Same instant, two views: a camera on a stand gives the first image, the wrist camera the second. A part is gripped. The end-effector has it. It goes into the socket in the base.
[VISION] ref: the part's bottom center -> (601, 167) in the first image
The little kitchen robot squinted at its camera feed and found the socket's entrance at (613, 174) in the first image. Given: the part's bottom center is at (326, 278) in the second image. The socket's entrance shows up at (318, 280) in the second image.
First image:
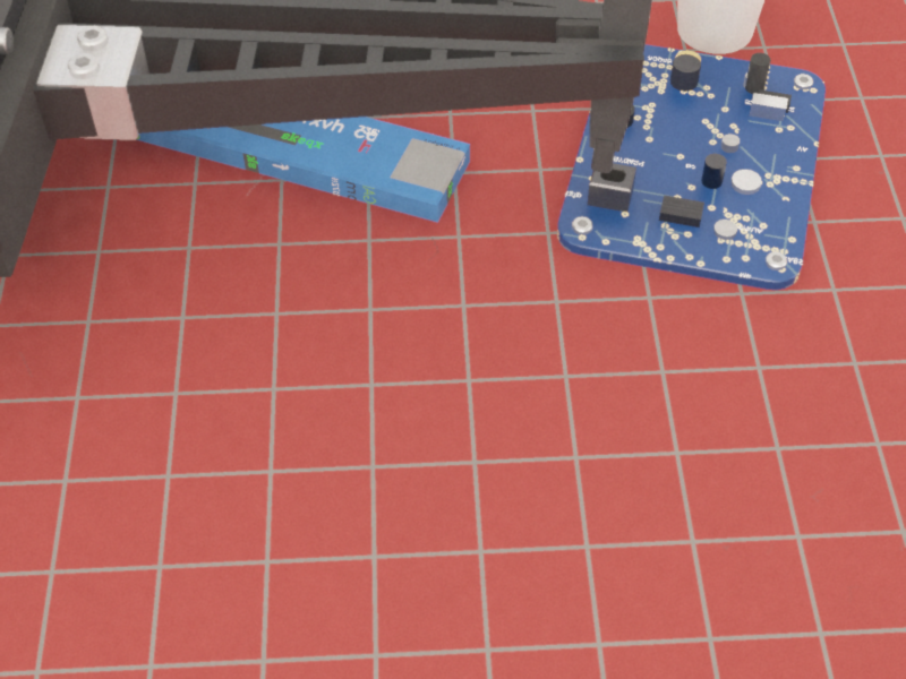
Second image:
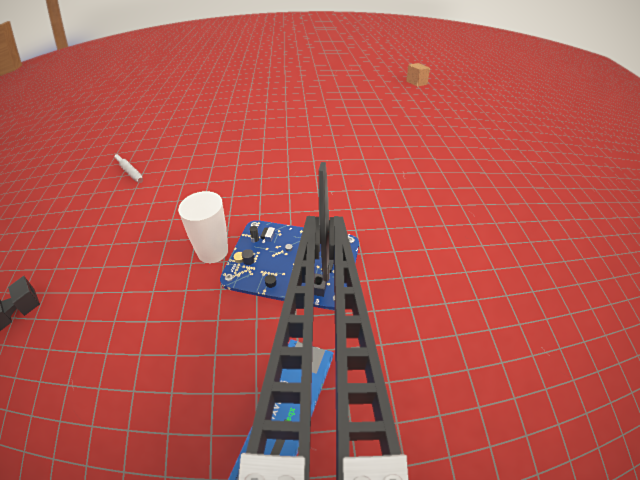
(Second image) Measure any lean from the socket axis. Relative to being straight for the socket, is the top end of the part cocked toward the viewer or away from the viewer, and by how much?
Away from the viewer, 2°
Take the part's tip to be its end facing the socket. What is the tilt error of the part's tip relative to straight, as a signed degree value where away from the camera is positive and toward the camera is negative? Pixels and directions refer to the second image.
-2°
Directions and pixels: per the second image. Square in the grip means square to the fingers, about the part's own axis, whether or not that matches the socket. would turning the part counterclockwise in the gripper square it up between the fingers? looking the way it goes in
yes
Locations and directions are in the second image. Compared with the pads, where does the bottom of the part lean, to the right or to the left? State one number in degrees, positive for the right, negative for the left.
+3
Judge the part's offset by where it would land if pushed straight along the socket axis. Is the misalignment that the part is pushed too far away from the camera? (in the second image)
No
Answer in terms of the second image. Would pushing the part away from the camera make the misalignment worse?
No
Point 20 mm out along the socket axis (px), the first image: (621, 106)
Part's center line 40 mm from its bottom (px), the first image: (626, 12)
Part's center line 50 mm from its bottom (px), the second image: (323, 193)
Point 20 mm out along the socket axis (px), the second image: (318, 253)
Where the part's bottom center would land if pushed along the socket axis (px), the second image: (325, 285)
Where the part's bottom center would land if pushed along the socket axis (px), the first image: (599, 186)
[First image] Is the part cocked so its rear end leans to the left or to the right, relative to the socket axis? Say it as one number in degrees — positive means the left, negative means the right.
-2
